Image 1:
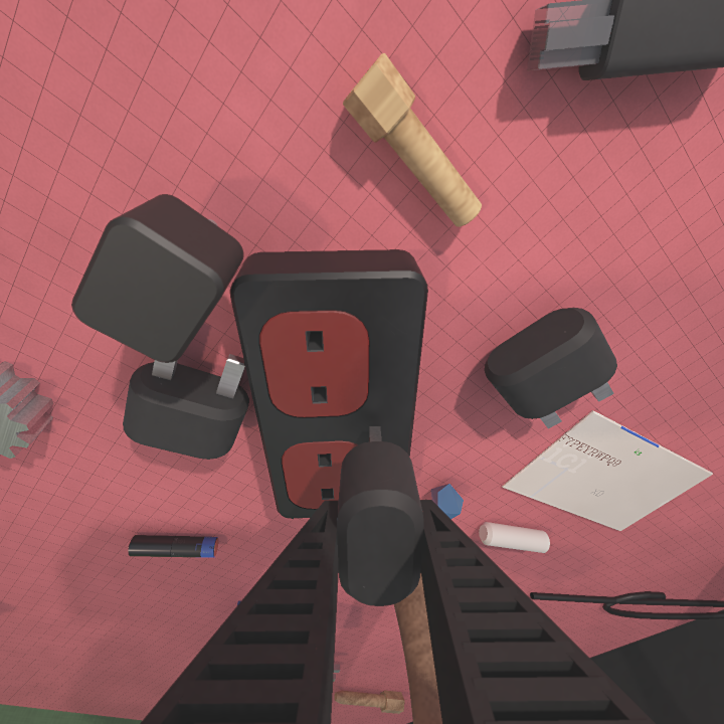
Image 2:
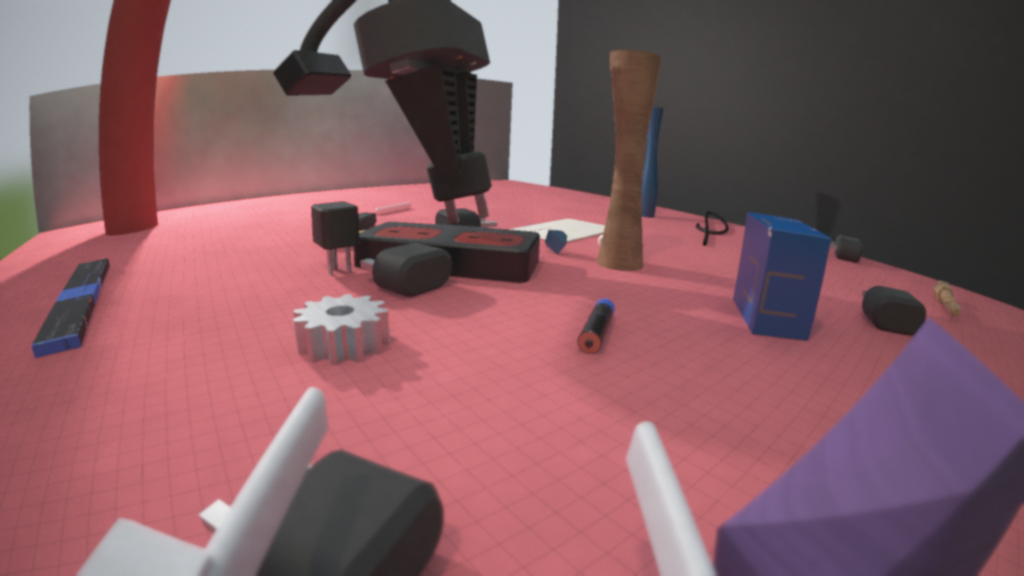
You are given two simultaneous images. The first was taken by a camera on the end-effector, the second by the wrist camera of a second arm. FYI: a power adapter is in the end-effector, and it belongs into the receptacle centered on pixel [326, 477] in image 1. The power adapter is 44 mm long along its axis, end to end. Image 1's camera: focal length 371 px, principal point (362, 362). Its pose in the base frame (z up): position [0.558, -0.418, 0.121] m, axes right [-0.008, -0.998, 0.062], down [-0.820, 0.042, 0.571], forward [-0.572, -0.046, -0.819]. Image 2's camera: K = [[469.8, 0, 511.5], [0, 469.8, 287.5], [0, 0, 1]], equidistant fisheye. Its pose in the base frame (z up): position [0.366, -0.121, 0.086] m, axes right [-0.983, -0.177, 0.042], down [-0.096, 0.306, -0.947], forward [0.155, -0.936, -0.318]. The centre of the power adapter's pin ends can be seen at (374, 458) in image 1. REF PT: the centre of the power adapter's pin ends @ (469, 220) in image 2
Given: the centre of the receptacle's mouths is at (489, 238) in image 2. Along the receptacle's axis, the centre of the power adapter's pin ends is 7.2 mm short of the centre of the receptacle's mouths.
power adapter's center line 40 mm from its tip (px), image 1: (379, 545)
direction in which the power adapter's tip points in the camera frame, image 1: [0.00, -0.36, 0.93]
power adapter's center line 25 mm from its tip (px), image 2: (461, 184)
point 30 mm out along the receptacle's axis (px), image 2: (491, 191)
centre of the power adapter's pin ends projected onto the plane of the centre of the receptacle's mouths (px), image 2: (469, 230)
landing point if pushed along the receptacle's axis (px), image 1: (372, 444)
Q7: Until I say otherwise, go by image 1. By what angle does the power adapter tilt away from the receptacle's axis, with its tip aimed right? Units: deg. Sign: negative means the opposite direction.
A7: 3
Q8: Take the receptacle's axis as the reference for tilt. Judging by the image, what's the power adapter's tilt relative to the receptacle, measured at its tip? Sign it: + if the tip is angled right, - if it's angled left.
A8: 3°
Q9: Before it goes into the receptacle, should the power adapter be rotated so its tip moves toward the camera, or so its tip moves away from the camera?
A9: It should be rotated so its tip moves toward the camera.
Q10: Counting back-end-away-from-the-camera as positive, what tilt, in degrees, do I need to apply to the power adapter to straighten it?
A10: 14 degrees
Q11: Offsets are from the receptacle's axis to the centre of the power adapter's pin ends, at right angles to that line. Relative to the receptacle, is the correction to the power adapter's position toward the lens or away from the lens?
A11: Away from the lens
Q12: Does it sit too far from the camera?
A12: No.
